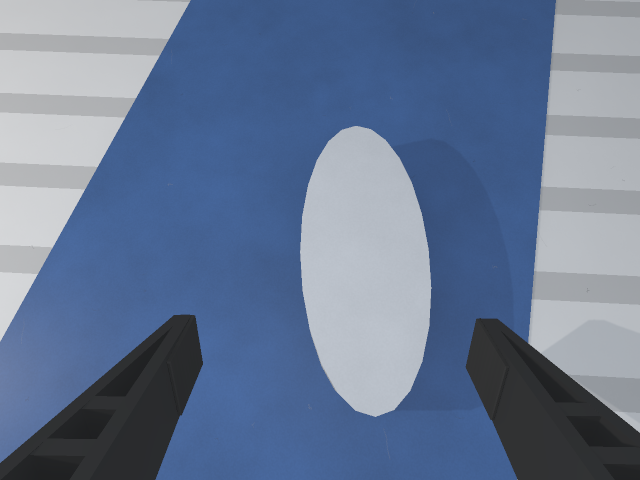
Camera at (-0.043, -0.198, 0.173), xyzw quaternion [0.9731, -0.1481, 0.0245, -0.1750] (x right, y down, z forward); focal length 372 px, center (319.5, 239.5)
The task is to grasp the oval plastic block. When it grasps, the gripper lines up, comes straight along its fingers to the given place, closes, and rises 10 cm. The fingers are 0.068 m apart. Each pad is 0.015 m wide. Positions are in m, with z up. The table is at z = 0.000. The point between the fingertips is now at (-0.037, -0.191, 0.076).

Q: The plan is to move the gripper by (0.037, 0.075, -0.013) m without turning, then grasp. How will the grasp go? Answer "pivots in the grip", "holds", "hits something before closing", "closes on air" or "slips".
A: closes on air
